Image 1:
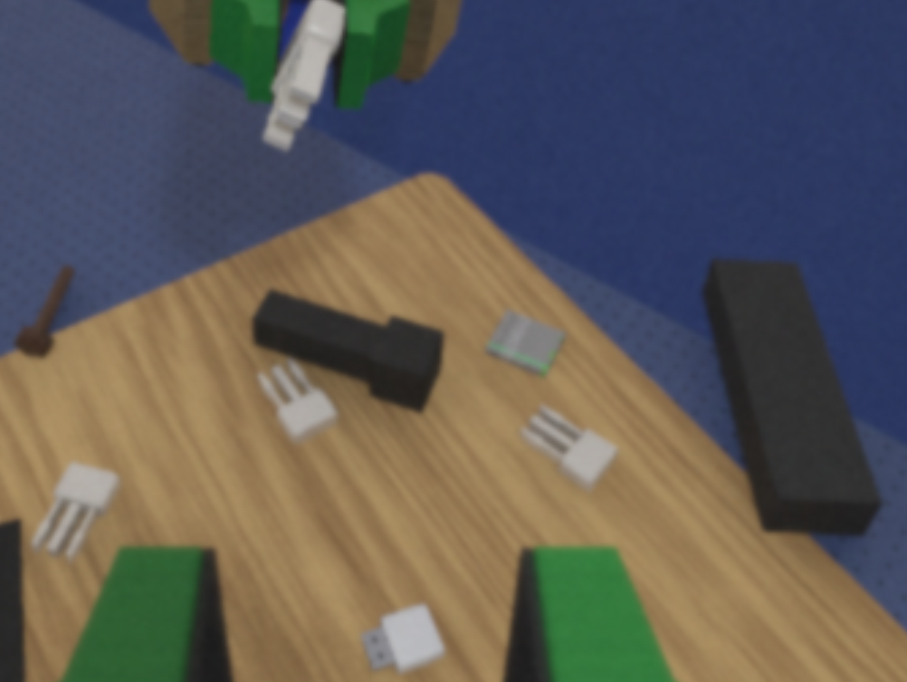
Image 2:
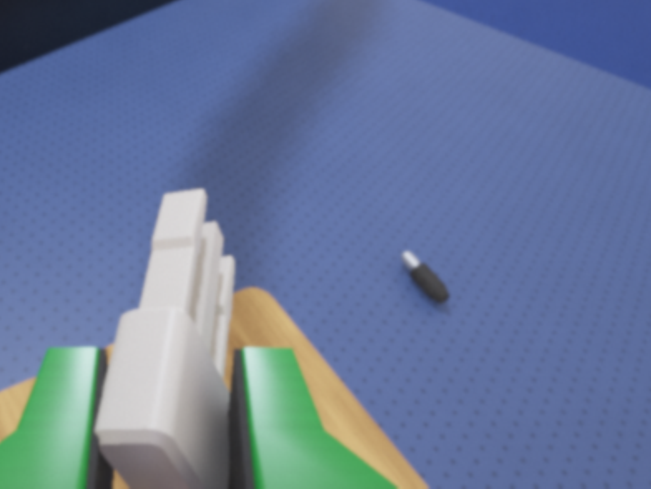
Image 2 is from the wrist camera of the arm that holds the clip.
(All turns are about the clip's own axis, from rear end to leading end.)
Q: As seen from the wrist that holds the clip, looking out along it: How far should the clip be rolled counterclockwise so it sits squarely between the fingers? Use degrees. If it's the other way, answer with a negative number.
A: -19

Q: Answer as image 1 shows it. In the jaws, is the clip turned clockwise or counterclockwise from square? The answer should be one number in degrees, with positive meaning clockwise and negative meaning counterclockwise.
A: 19

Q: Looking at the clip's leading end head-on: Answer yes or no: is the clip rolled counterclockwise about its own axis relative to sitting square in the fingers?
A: No
